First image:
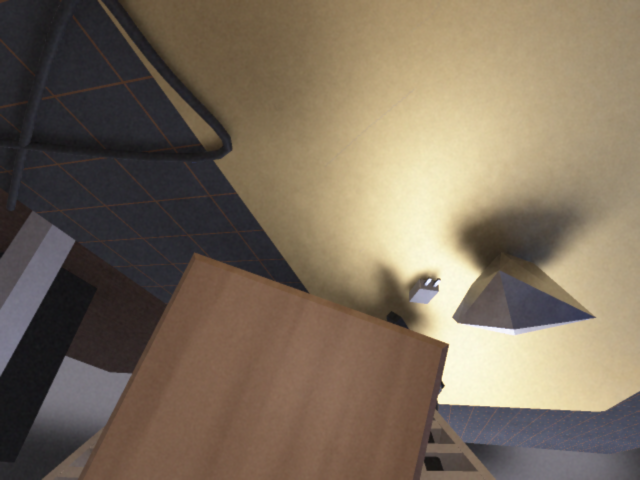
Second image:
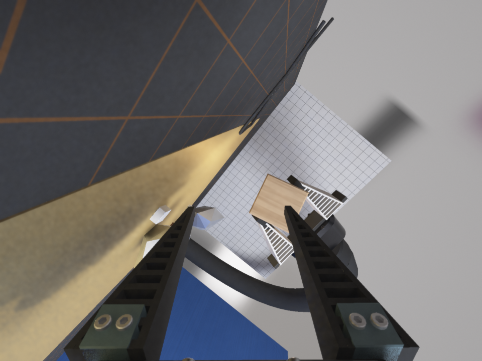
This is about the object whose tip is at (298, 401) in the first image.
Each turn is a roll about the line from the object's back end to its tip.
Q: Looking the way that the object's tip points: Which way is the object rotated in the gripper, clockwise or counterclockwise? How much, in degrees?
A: Clockwise, 19°

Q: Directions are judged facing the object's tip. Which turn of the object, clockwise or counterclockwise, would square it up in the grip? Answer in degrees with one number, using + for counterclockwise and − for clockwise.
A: -19

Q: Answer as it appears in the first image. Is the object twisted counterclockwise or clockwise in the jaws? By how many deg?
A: Clockwise, 19°

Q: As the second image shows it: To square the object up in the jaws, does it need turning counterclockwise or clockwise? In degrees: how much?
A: Clockwise, 19°
